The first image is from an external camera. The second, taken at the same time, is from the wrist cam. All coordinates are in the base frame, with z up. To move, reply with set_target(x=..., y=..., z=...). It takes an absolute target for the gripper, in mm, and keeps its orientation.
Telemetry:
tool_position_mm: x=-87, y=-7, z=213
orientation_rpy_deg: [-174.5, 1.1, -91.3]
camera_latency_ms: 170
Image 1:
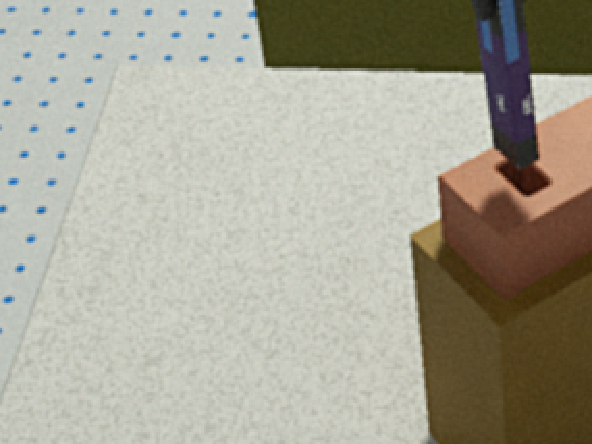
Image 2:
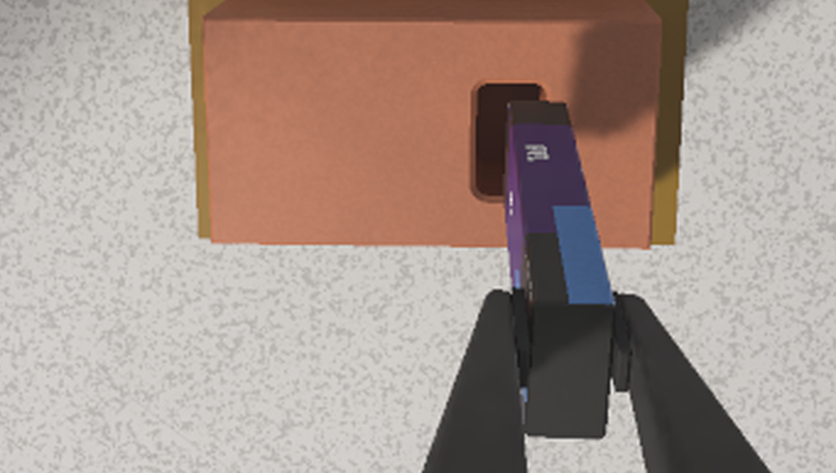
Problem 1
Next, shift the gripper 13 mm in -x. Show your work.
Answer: Now at x=-87, y=-7, z=213
Move by x=-13, y=0, z=0
x: -87 - 13 = -100
y: -7 + 0 = -7
z: 213 + 0 = 213
Final answer: set_target(x=-100, y=-7, z=213)
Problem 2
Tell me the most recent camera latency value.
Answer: 170 ms
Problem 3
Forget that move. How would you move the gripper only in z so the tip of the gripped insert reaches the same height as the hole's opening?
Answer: set_target(x=-87, y=-7, z=201)
